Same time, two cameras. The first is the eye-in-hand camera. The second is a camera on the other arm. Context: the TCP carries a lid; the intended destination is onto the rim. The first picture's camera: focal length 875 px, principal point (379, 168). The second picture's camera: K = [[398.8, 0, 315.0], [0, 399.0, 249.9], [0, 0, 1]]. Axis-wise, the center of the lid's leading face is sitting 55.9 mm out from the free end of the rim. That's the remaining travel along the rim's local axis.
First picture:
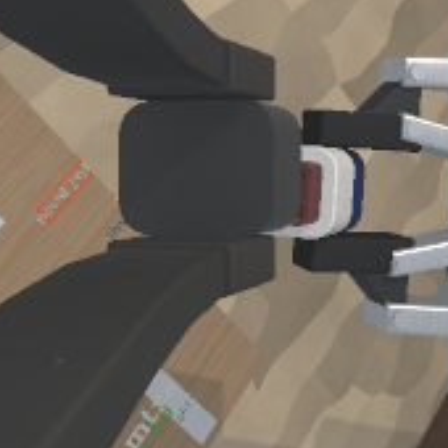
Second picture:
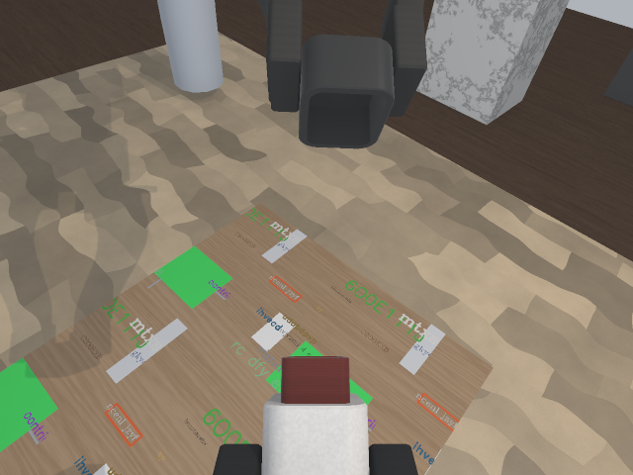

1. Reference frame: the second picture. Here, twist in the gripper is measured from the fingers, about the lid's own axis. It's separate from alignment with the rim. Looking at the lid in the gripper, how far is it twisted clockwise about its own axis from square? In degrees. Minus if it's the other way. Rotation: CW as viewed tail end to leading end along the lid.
0
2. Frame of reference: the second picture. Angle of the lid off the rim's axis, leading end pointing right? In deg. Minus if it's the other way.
0
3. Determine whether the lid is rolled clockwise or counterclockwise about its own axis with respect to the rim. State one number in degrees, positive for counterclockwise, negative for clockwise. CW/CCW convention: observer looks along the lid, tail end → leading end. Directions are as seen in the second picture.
4
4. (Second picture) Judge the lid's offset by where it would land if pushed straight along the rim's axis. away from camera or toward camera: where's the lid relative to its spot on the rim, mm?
toward camera, 13.7 mm
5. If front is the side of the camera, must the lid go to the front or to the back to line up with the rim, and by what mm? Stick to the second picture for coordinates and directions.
To the back, 13.7 mm.
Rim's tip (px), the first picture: (268, 191)
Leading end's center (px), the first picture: (229, 168)
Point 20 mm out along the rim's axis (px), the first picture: (234, 193)
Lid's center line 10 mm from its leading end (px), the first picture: (203, 168)
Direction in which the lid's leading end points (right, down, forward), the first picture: [0.24, 0.00, 0.97]
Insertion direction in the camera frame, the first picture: [0.24, 0.00, 0.97]
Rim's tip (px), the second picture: (315, 357)
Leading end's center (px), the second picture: (342, 122)
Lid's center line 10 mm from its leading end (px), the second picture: (342, 86)
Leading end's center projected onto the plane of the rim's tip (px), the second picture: (347, 358)
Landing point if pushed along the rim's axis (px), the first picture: (326, 167)
